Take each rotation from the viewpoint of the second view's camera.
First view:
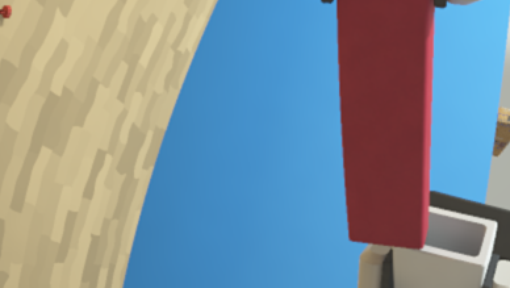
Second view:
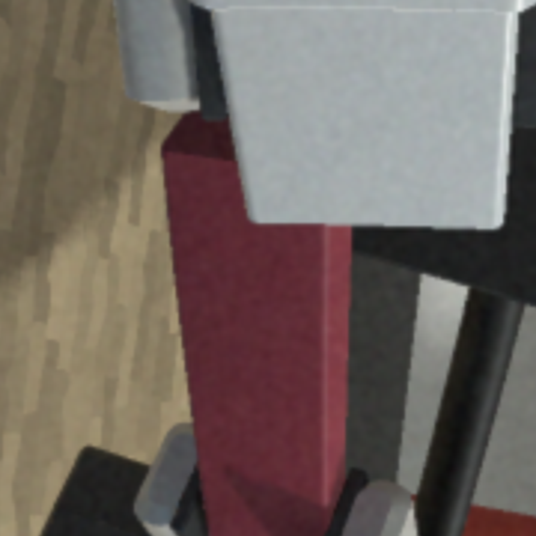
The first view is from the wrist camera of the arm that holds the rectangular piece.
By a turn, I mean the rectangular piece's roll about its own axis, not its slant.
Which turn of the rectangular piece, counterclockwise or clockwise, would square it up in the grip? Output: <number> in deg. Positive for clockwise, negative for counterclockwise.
7

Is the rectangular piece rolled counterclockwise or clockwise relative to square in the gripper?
counterclockwise
